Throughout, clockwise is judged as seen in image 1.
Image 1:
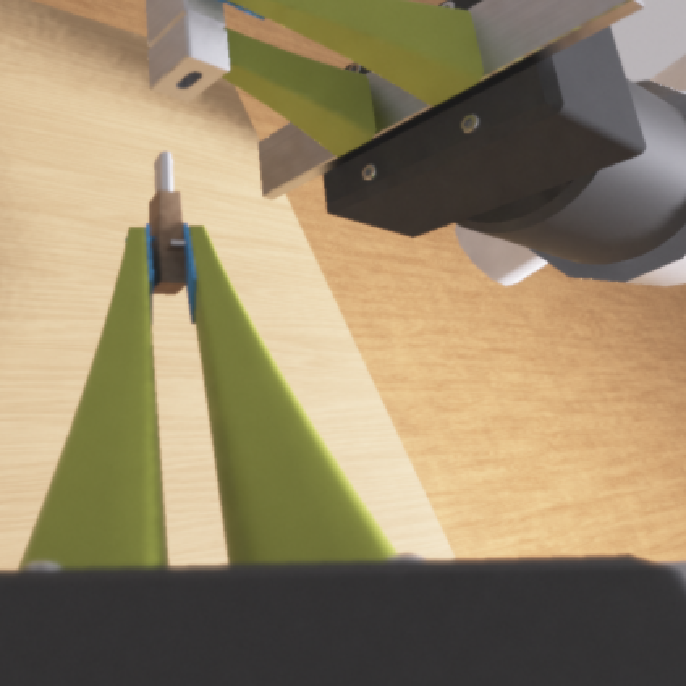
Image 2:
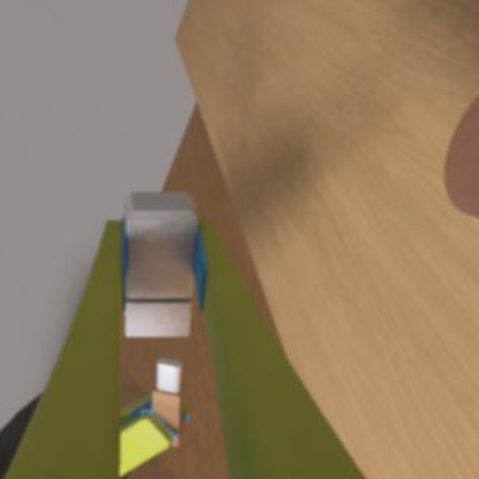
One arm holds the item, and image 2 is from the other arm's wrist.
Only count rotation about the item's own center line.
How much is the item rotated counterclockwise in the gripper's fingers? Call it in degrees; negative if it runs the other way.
-14
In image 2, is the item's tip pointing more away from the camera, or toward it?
toward
